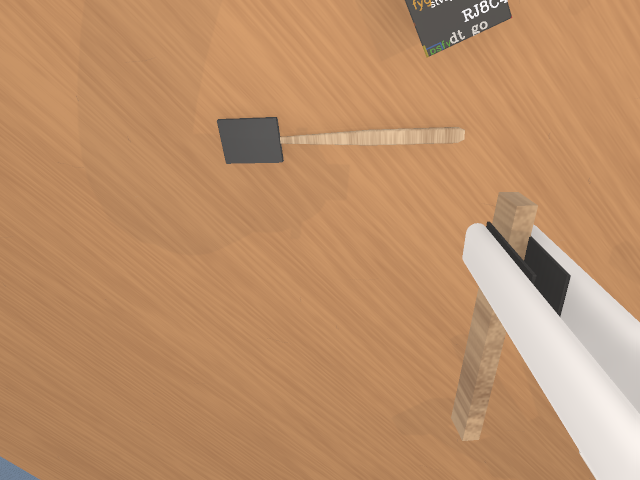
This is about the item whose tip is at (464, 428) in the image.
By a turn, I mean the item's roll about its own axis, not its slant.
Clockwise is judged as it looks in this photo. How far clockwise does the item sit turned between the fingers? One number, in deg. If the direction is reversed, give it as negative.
-7
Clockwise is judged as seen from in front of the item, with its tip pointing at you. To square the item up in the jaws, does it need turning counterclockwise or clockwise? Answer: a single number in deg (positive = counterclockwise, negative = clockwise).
+7
